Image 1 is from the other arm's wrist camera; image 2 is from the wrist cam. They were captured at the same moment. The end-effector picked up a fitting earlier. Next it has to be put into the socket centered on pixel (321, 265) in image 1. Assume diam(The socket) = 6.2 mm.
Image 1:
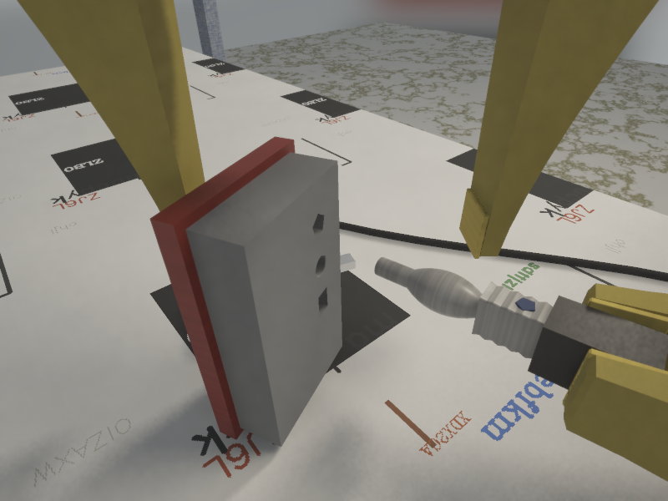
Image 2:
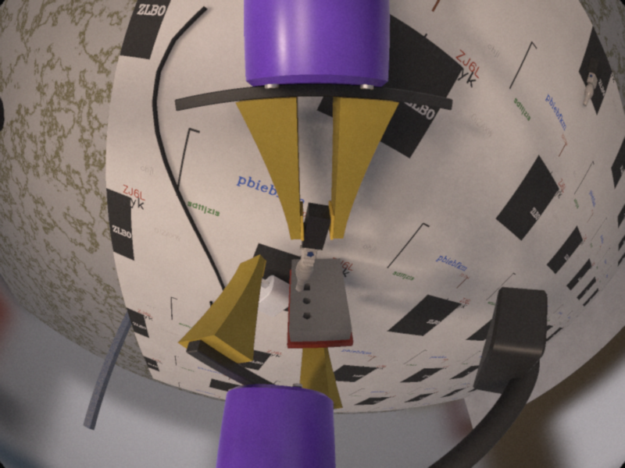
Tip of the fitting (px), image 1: (379, 265)
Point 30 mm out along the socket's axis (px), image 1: (422, 294)
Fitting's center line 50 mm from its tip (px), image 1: (571, 345)
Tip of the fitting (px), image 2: (299, 288)
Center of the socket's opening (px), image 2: (306, 300)
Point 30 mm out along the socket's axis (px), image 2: (305, 273)
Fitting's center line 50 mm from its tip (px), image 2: (313, 232)
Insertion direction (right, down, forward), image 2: [0.00, 0.81, 0.59]
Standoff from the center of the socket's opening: 16.0 mm
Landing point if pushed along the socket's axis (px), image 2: (300, 302)
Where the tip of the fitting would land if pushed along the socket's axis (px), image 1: (328, 252)
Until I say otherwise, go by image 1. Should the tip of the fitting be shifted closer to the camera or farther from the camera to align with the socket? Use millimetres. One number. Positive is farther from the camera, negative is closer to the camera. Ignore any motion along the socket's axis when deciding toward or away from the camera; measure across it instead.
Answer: -2.5
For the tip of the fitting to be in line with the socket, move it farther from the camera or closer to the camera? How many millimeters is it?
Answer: Closer, 2.5 mm
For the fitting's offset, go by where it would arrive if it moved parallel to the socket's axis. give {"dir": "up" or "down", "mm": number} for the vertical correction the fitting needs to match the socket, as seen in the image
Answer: {"dir": "down", "mm": 4.4}
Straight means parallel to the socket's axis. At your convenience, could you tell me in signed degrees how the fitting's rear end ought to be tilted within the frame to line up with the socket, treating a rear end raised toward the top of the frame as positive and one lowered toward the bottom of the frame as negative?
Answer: +7°
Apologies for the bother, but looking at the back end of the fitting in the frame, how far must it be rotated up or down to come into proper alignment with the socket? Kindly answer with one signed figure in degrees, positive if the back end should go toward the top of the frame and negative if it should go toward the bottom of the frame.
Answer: +7°
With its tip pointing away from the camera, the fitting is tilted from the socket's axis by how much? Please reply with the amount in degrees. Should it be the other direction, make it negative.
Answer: 9
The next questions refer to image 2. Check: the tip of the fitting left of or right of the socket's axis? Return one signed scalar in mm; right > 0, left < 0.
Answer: -4.8
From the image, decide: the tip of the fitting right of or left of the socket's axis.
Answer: Left
